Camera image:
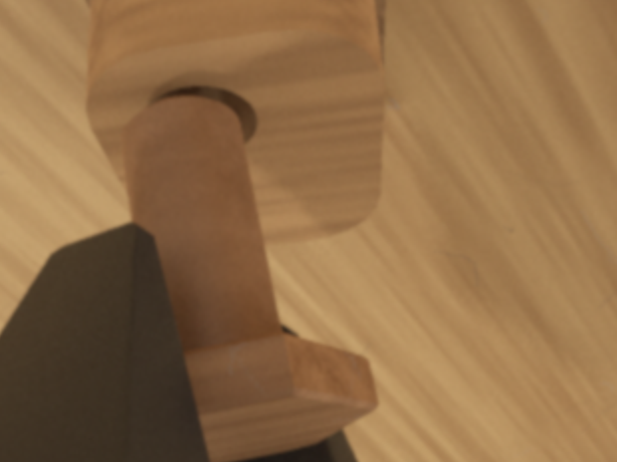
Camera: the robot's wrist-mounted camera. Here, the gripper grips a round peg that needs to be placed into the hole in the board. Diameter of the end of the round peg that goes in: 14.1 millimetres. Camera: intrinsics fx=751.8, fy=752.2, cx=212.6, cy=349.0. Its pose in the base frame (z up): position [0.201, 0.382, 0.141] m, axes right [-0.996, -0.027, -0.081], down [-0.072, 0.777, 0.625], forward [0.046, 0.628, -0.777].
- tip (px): (179, 128)
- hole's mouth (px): (199, 124)
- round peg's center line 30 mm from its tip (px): (220, 370)
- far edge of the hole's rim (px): (199, 158)
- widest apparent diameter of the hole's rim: 116 px
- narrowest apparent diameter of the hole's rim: 73 px
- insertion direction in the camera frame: [-0.02, -0.94, 0.35]
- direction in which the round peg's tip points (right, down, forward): [-0.16, -0.93, 0.32]
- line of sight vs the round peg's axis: 55 deg
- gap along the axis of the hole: 3.4 mm
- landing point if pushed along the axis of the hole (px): (179, 104)
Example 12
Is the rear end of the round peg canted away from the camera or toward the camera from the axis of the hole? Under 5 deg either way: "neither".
neither
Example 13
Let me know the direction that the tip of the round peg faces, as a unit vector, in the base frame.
[0.24, -0.52, -0.82]
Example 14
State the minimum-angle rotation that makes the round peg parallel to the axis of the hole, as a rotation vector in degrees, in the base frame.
[1, 7, -4]
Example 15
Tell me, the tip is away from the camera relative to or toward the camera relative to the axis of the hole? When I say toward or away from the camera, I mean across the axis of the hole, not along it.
toward
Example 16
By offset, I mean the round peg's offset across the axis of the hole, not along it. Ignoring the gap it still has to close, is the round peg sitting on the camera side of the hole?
Yes
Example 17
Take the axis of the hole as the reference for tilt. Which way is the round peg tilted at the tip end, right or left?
Left
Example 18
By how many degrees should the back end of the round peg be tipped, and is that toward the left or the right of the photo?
8°, toward the left.
